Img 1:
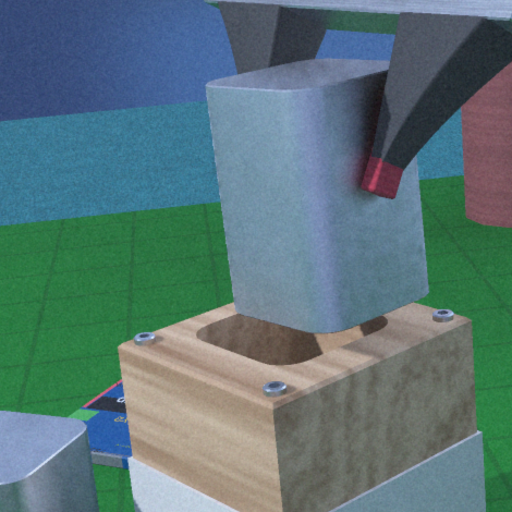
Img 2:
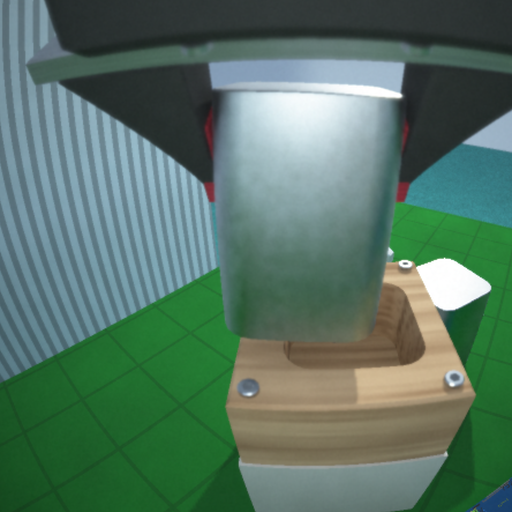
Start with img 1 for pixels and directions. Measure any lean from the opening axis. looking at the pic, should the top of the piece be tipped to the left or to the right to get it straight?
right

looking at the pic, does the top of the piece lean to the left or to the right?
left

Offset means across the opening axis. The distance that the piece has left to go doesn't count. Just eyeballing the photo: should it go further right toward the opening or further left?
It should go further left.

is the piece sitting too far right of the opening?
yes

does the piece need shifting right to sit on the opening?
no

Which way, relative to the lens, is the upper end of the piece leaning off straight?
Away from the lens

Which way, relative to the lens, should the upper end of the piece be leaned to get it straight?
Toward the lens

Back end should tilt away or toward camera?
toward

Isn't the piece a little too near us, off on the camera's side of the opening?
Yes

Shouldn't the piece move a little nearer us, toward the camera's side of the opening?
No

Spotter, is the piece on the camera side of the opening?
Yes
